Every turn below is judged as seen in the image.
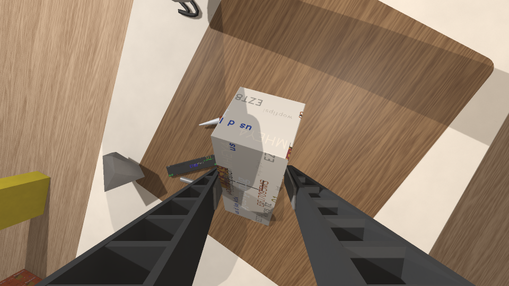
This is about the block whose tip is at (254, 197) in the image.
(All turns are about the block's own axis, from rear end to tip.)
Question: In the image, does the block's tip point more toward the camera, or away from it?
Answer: Away
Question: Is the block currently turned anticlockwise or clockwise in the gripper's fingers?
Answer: Clockwise
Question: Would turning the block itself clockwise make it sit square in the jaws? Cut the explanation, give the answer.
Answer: No
